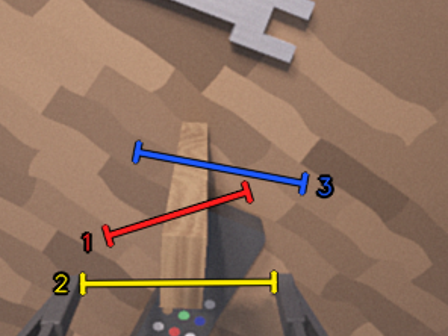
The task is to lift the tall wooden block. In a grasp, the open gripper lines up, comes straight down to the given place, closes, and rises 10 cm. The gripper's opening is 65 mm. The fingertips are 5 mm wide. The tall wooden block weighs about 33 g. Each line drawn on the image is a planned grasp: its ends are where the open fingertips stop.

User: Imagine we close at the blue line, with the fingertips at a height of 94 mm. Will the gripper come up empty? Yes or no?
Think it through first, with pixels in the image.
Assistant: Open fingertips: (137, 152) and (303, 183)
Way in: clear.
Between the pads: nothing. They close 13 mm to the side of it.
Answer: Yes
